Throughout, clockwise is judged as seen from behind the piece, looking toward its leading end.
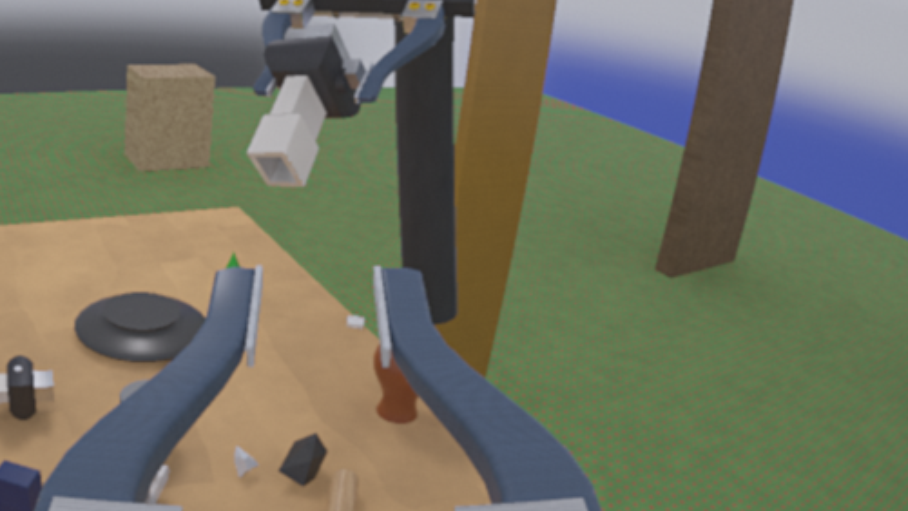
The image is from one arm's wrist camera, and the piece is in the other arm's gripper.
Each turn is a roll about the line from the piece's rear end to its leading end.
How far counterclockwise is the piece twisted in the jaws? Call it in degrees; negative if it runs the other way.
-8.7
